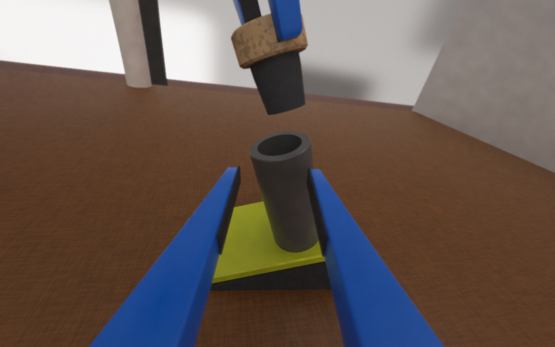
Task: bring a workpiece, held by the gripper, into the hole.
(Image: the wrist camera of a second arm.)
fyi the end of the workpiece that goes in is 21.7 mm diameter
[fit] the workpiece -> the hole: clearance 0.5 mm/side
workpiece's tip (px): (286, 109)
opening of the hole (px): (279, 144)
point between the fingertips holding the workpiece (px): (274, 50)
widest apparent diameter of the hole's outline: 45 px
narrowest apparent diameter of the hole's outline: 20 px
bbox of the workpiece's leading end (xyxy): [267, 103, 305, 115]
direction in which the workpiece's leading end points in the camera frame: [0.27, 0.89, 0.37]
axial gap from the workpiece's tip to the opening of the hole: 16 mm
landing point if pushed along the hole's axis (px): (291, 139)
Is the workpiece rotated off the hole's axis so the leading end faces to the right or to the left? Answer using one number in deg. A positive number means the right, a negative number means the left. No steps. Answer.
4.8
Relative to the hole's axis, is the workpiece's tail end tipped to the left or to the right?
left
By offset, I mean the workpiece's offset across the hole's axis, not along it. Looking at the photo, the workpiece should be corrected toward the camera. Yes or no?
Yes
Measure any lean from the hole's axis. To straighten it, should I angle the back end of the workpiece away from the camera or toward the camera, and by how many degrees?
Toward the camera, 11.1 degrees
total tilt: 12.1°
